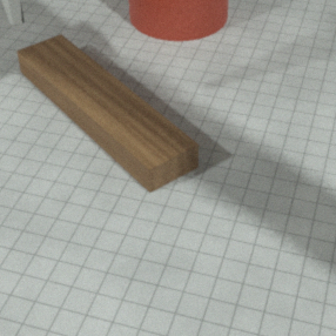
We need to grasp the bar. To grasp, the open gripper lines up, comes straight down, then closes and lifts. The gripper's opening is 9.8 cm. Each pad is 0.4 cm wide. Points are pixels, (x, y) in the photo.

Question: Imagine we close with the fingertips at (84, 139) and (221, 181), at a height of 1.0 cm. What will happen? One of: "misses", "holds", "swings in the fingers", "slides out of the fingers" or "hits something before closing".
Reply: slides out of the fingers
